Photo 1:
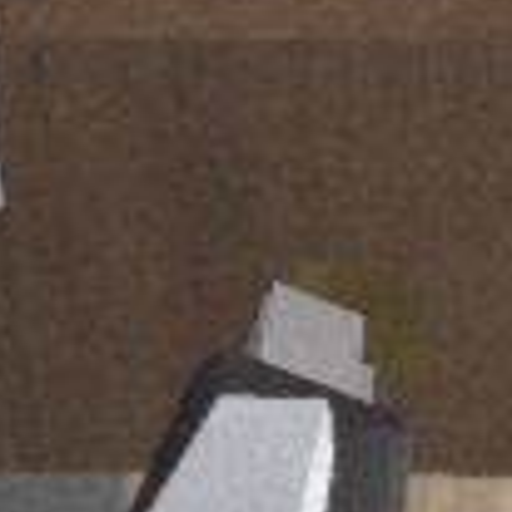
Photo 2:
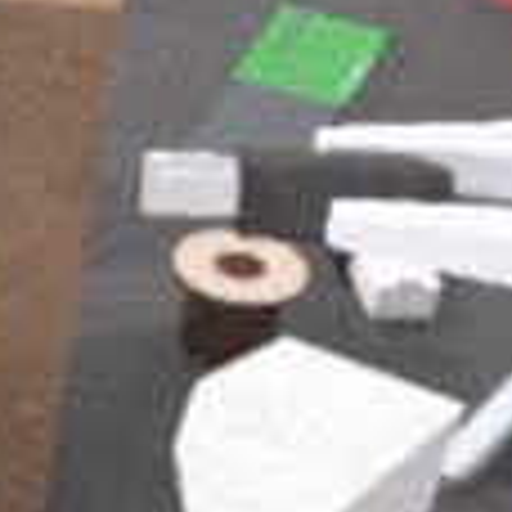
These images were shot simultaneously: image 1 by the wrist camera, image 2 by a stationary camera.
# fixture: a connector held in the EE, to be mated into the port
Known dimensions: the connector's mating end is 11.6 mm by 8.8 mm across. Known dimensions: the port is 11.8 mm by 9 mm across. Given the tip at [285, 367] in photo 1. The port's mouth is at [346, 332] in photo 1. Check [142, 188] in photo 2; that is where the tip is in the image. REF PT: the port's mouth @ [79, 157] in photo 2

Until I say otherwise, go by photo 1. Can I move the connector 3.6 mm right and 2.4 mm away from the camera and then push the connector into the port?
No. Swing the connector's tail end 3° left and 4° away from the camera, pivoting on its tip. Twist it 25° counterclockwise, as seen from its tail end. Then make that move, and guide it straight in.
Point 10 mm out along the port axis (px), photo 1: [331, 404]
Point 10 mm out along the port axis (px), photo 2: [141, 162]
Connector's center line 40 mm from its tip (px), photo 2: [393, 200]
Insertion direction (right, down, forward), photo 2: [-1.00, -0.08, 0.04]
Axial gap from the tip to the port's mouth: 10.4 mm
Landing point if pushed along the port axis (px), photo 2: [78, 183]
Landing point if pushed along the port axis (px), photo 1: [303, 294]

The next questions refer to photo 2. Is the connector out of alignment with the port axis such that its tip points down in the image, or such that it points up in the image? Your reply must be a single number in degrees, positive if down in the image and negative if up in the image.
1

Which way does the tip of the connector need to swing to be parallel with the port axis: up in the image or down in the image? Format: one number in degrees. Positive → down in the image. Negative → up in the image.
-1

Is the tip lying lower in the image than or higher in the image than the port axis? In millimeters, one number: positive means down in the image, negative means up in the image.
4.2

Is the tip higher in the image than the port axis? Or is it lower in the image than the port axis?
Lower
